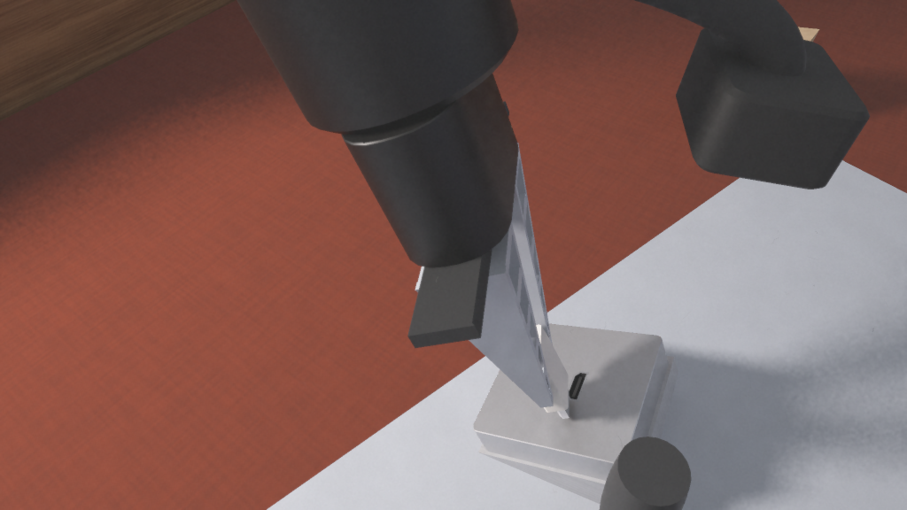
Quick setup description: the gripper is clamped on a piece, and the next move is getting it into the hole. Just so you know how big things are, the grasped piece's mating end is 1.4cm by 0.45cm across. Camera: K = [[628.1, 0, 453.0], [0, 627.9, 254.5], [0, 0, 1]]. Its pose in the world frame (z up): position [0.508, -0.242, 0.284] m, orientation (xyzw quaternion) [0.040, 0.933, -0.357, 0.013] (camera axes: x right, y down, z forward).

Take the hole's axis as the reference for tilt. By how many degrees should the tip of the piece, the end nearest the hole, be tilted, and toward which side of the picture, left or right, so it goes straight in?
3° to the left
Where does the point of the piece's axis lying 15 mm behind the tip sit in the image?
(552, 384)
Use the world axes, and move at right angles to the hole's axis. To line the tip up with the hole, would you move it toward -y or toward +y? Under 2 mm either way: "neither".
-y
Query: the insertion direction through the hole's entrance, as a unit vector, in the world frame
[-0.31, 0.17, -0.94]
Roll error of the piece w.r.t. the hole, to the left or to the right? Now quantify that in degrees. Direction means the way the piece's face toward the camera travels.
Right, 19°
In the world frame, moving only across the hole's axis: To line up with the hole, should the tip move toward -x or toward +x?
-x
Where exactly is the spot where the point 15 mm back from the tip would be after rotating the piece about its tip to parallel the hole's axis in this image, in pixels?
(555, 384)
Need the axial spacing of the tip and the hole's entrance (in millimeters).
3.4 mm
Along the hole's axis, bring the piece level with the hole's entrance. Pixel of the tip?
(566, 409)
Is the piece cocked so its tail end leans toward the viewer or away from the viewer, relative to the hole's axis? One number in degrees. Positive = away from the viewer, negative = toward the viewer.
2
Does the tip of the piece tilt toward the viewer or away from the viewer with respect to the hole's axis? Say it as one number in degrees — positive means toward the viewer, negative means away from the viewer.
2
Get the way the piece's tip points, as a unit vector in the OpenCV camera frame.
[0.42, 0.72, 0.56]
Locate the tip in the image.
(564, 405)
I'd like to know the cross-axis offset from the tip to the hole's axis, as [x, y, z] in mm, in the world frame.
[-6.8, -11.4, 0.1]
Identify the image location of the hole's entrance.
(576, 385)
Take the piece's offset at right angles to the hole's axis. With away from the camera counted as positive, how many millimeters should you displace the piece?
10.2 mm
